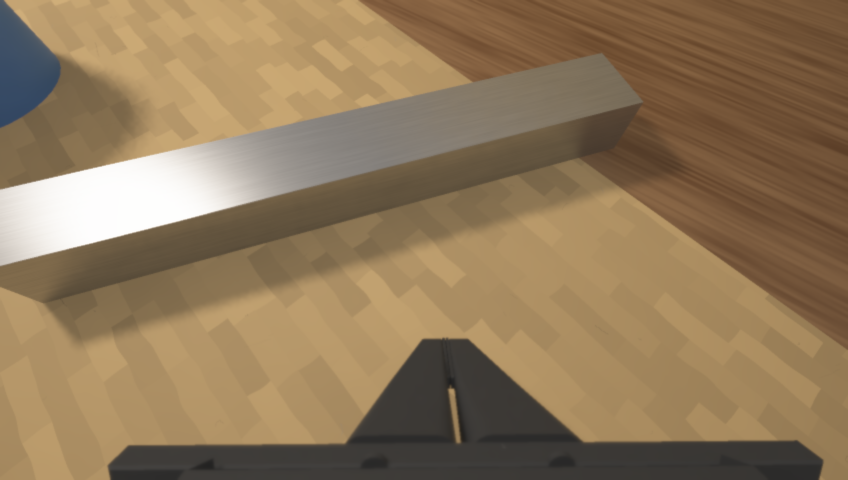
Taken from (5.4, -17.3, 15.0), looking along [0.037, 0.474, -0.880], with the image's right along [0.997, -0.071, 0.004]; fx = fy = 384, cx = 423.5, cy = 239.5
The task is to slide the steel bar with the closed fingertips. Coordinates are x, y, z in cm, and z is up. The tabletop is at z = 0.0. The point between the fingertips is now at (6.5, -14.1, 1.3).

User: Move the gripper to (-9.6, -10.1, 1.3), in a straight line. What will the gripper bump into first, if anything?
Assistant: The steel bar

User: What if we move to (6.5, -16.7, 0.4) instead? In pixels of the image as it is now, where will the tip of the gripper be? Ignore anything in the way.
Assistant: (451, 427)

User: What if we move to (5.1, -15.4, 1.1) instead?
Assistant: (407, 387)
